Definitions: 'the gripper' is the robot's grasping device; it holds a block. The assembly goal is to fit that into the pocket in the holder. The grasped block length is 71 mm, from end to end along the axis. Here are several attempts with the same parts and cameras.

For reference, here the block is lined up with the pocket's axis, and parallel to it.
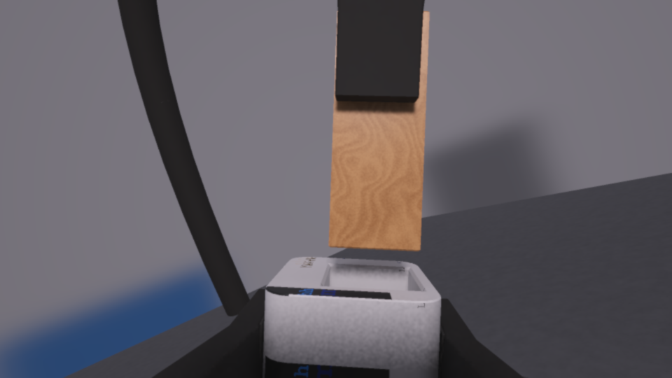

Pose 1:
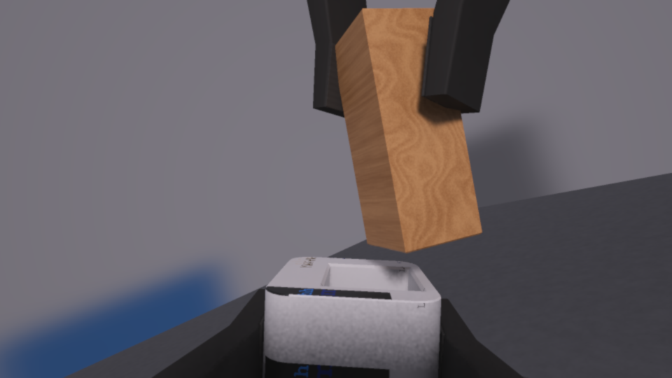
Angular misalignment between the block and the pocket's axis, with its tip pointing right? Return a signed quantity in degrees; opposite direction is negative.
12
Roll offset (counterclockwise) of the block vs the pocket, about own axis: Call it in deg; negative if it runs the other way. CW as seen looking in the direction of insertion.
22
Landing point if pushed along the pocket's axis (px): (419, 278)
